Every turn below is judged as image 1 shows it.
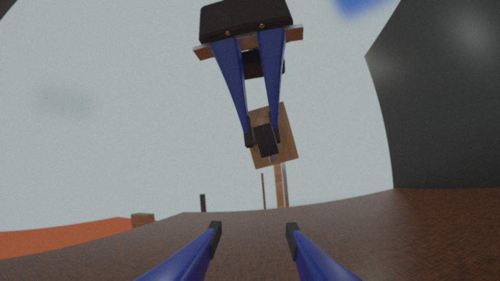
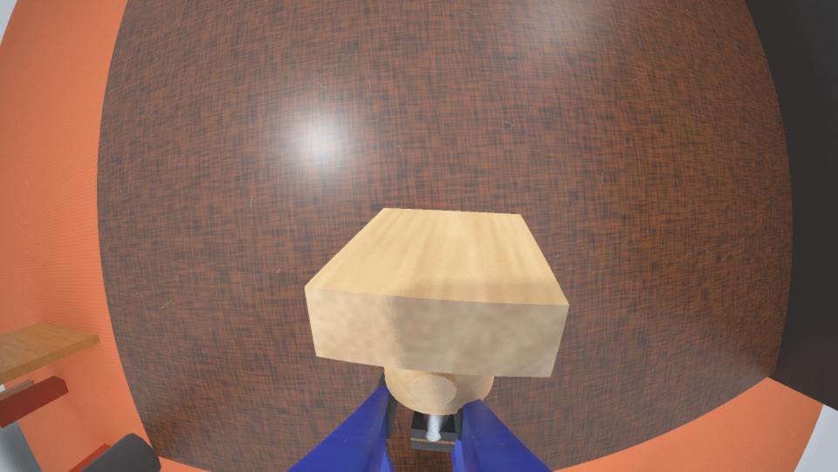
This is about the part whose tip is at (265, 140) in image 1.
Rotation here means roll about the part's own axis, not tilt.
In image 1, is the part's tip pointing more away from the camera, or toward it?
Toward
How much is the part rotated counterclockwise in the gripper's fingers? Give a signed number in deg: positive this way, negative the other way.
6
